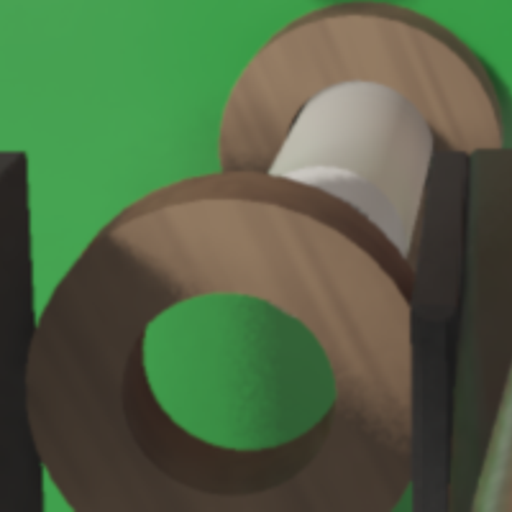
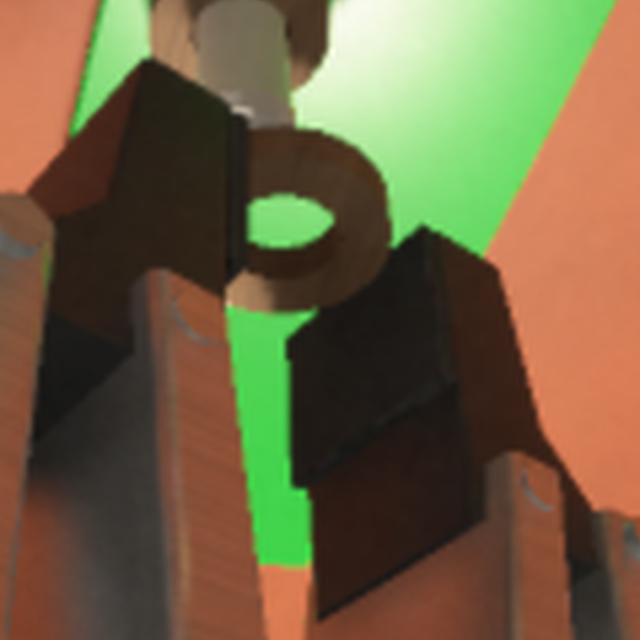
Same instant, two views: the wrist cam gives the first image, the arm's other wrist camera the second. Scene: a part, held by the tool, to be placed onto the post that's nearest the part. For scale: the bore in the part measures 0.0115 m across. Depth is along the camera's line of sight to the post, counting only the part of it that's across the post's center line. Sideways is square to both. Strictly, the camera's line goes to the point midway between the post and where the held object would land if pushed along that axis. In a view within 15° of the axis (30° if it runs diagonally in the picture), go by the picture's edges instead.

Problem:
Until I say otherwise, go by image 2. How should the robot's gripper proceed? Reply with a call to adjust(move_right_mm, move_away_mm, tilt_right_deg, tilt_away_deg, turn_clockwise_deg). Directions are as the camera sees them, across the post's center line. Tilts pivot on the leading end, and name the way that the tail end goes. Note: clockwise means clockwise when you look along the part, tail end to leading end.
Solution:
adjust(-2.9, -0.7, 3, 0, 0)
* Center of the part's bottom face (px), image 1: [245, 354]
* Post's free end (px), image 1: [320, 254]
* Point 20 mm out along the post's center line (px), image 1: [256, 420]
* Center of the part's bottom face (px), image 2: [281, 206]
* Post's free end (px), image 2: [247, 136]
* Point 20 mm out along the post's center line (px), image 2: [256, 270]
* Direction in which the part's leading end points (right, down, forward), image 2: [0.00, -0.64, 0.77]
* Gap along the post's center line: 10.6 mm
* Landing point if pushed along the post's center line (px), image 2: [274, 139]
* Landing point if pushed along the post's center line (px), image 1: [280, 274]
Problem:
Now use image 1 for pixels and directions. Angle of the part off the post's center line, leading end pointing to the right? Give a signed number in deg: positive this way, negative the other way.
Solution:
-1
